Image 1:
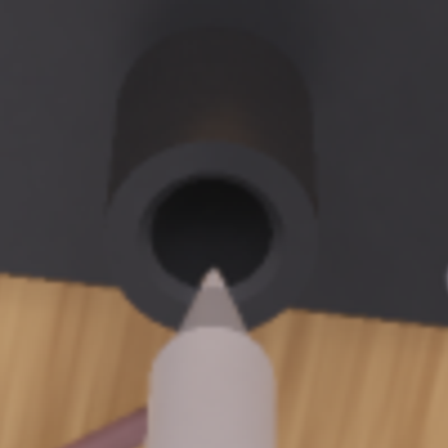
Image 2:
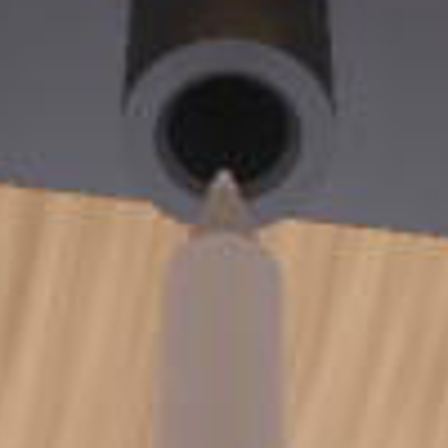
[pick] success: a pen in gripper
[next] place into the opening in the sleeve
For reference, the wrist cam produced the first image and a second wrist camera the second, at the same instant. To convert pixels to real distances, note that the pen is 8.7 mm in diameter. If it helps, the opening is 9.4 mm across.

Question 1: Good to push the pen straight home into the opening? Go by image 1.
Yes. It's lined up and straight, so slide it straight in.
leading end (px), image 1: [213, 276]
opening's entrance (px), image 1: [211, 240]
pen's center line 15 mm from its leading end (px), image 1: [212, 371]
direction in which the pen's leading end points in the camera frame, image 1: [0.00, -0.31, 0.95]
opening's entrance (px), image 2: [227, 137]
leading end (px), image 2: [224, 175]
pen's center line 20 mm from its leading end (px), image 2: [221, 311]
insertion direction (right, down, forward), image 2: [0.00, -0.36, 0.93]
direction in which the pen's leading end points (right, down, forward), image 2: [0.00, -0.35, 0.93]
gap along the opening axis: 6.3 mm
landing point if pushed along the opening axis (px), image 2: [224, 137]
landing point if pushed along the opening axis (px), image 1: [214, 240]
